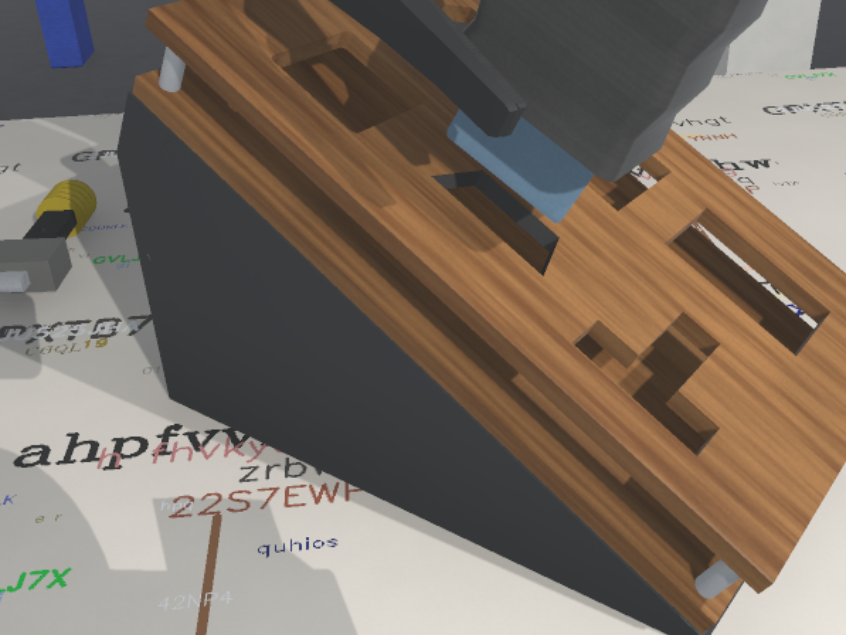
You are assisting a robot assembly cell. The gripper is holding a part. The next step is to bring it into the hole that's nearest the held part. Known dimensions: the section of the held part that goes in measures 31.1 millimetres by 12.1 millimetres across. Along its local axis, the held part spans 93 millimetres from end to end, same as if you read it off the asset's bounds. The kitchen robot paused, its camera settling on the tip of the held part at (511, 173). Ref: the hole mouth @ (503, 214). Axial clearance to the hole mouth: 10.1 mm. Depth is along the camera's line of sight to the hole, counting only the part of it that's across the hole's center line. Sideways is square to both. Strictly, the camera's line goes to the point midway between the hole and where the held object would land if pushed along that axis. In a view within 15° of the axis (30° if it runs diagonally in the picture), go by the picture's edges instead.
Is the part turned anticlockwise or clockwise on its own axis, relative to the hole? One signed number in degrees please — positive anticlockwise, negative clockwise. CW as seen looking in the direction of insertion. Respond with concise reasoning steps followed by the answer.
Across its tip, its midline runs from (460, 133) to (563, 215)
Matched to the hole, that would run from (462, 132) to (561, 216)
So it's rolled about 4° anticlockwise
Answer: 4
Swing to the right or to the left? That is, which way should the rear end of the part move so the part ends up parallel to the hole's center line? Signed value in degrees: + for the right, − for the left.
-3
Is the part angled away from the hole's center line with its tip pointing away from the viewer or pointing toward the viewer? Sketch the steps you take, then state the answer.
If it were straight, the part would be seen about 55° from end-on
It's seen about 66° from end-on
Its rear end leans 66 - 55 = 11° away from the viewer, so its tip points toward the viewer
Answer: Toward
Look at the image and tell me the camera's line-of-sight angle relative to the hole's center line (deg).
53°
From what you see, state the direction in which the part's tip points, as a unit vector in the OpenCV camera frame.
[-0.47, 0.68, 0.56]
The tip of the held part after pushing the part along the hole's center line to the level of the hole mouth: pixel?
(492, 206)
